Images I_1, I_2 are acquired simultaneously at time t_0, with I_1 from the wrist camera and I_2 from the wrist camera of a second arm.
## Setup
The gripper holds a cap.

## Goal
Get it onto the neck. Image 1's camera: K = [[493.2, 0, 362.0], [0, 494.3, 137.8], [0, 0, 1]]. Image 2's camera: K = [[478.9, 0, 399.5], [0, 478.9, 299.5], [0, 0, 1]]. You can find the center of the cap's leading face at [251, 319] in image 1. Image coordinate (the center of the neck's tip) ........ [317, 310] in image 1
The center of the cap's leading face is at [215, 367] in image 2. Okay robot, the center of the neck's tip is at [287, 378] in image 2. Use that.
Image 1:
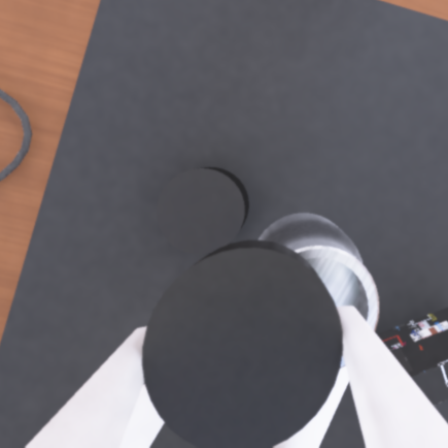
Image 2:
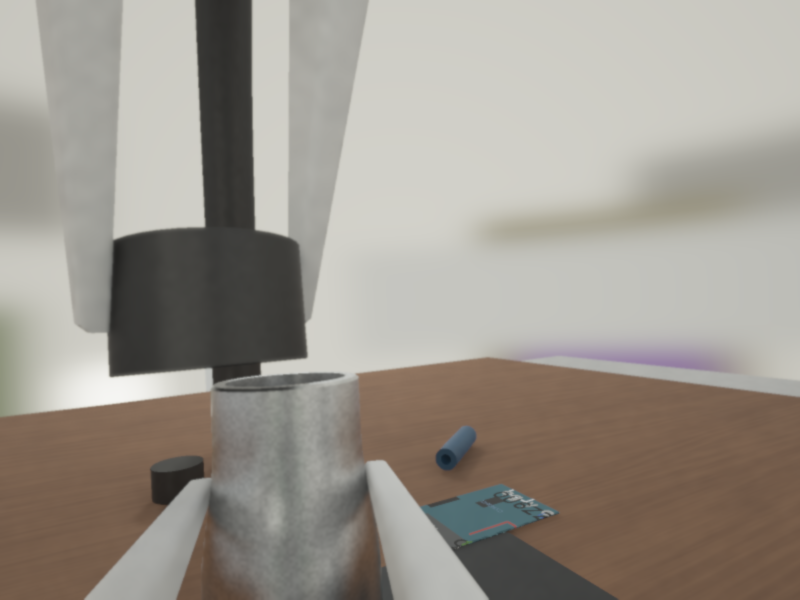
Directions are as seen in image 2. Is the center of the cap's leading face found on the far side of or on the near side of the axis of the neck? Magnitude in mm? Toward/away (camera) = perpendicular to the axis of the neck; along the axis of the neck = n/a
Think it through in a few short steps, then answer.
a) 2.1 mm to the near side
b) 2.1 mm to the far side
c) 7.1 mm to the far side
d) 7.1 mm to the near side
Image 2: leading end at [215, 367], neck at [287, 378]
Image 1: leading end at [251, 319], neck at [317, 310]
Let g be the gap along the axis, d the offset away from image 2's camera, and s the offset to the right in image 2
s ≈ -15.7 mm
In image 2 it looks 3.6 mm out along the axis: 1.0 g + 0.1 d + 0.01 s = 3.6
In image 1 it looks -3.7 mm out along the axis: 0.28 g - 0.72 d + 0.64 s = -3.7
Solving: g = 4.5 mm, d = -7.1 mm
Final answer: d
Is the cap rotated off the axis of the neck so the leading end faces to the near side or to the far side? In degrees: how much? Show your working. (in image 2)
If it were straight, the cap would be seen about 86° from end-on
It's seen about 90° from end-on
Its rear end leans 90 - 86 = 4° to the far side, so its leading end points to the near side
Final answer: near side, 4°
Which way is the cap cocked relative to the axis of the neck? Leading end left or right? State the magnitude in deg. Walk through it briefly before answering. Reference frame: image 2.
Leading end at [215, 367]
20 mm back along its center line: [210, 278]
If it were straight, that would be at [212, 277]
The difference has a component of 2.8 px left
At about 4.78 px/mm, that's 2.8 / 4.78 = 0.6 mm
Its rear end leans asin(0.6 / 20) = 2° that way, so its leading end points right
Final answer: right, 2°
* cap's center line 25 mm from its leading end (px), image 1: [246, 346]
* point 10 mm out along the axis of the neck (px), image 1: [320, 321]
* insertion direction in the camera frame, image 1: [-0.18, 0.07, 0.98]
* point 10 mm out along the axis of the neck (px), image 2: [285, 338]
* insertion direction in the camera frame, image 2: [0.05, 1.00, -0.05]
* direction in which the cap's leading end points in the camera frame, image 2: [0.10, 0.99, -0.10]
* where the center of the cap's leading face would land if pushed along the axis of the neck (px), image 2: [216, 387]
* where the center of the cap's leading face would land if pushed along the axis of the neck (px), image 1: [252, 314]
